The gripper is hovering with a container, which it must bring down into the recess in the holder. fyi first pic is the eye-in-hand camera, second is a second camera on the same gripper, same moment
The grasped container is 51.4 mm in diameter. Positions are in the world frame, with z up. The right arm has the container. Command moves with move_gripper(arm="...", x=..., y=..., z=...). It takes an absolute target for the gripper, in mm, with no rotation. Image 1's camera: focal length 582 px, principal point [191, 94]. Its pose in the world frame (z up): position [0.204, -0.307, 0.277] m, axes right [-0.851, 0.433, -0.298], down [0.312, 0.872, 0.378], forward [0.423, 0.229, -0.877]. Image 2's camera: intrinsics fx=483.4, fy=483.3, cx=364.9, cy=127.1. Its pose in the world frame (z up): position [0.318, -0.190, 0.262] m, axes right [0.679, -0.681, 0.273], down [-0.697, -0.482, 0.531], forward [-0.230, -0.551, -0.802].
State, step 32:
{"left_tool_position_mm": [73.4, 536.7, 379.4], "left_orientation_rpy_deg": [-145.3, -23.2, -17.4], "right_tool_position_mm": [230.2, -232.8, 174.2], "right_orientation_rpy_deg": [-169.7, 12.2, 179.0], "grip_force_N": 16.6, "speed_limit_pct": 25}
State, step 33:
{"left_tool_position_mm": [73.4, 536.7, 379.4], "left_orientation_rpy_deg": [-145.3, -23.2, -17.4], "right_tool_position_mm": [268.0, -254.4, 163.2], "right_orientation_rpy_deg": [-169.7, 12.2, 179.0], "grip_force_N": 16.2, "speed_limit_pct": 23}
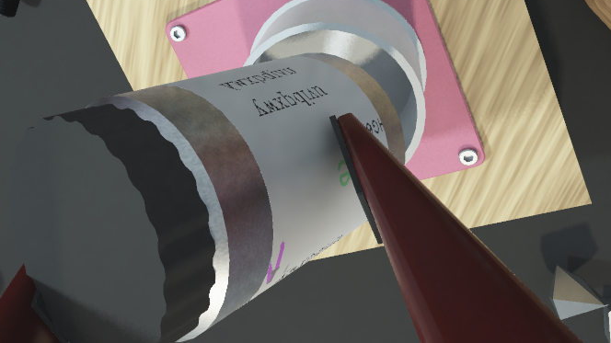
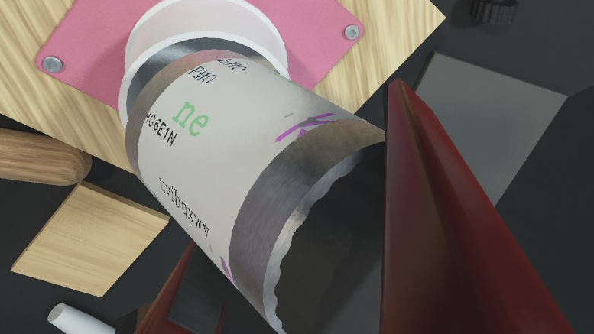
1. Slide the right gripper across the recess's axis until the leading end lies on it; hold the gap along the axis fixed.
move_gripper(arm="right", x=267.8, y=-257.1, z=163.2)
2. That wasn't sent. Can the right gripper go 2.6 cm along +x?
move_gripper(arm="right", x=294.0, y=-254.4, z=163.2)
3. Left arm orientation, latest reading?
[-145.3, -23.2, -17.4]
